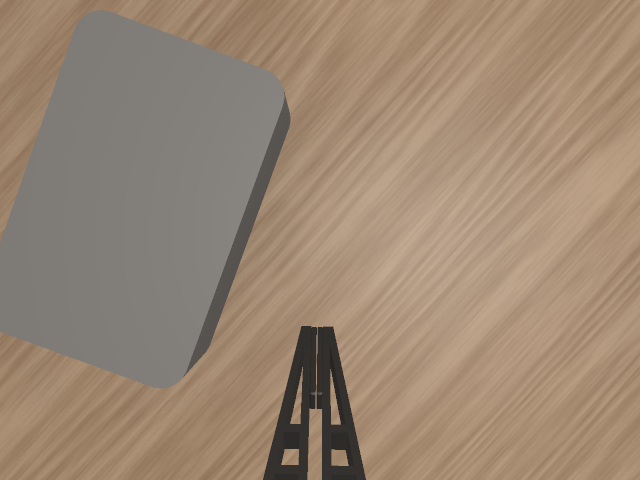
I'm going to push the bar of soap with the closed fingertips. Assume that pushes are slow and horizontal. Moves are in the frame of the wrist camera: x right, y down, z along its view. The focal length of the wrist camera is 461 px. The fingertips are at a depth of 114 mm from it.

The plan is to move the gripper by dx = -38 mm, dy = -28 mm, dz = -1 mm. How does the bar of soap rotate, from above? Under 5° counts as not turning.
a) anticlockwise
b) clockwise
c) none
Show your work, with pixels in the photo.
The push goes from [317, 334] to [161, 218].
In the photo, it goes mostly left.
The center of mass is at [149, 203]. Projected to the push's height, it's at [139, 202].
The push's line passes through the center of mass.
Pushing left, through the center of mass, slides it with almost no turn.
Answer: c
